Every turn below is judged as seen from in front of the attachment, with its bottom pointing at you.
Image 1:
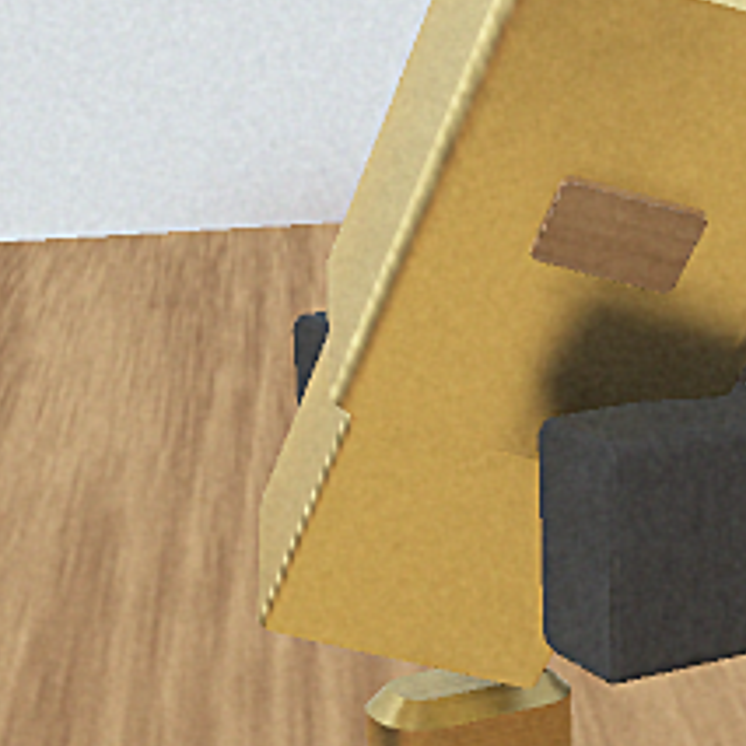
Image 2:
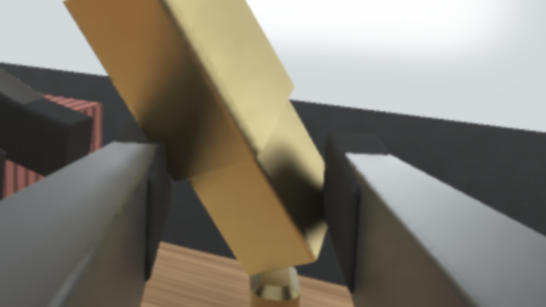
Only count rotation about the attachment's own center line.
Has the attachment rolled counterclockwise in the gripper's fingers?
yes

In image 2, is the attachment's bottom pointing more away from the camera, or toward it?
away

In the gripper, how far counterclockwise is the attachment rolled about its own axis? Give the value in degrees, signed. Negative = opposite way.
20
